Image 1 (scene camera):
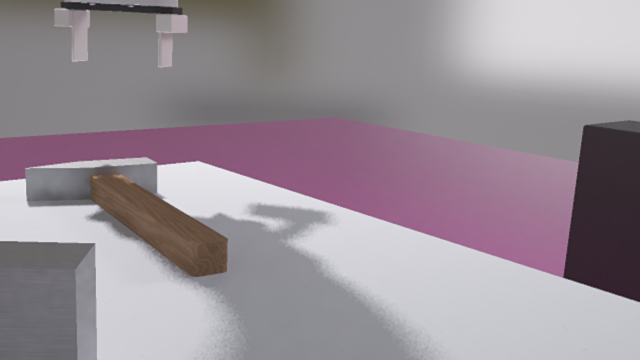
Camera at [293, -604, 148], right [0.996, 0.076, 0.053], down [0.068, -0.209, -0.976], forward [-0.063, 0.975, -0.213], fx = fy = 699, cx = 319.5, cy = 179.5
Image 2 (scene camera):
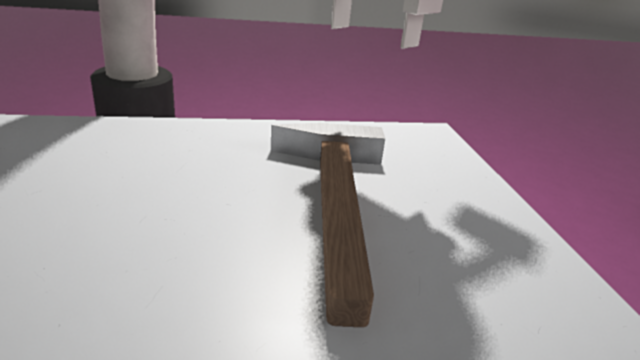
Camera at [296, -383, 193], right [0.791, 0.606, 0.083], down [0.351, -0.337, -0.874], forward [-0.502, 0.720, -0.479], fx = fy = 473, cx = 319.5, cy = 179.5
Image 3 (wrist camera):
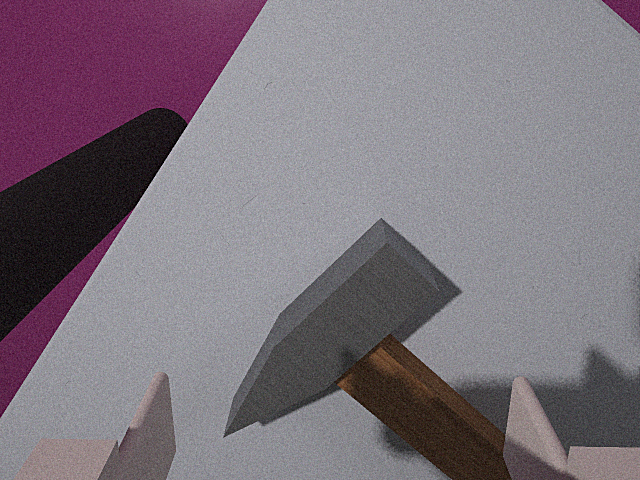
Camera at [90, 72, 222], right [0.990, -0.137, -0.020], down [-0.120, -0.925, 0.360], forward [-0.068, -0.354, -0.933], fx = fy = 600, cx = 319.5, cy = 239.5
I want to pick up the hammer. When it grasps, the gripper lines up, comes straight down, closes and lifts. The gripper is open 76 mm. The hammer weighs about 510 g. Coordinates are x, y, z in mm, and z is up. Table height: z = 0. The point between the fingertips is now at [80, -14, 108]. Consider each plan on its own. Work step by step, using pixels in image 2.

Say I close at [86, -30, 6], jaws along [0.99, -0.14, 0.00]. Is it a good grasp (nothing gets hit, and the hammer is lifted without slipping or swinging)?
Open fingertips: [325, 135] and [385, 164]
Their height above the table: 6 mm
Way in: clear.
The fingers overlap it by 20 mm from their tips.
Width at the pads: 52 mm
Once gripped, the pads press on it head-on.
Weight: about 510 g
Center of mass: [337, 148], 23 mm horizontally from the middle of where it's gripped
The pads can hold that.
Answer: Yes

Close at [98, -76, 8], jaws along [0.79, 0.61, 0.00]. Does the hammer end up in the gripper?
Open fingertips: [292, 164] and [379, 170]
Their height above the table: 8 mm
Way in: clear.
The fingers overlap it by 12 mm from their tips.
Width at the pads: 23 mm
Once gripped, the pads press on it head-on.
Weight: about 510 g
Center of mass: [337, 148], 28 mm horizontally from the middle of where it's gripped
The pads can hold that.
Answer: Yes
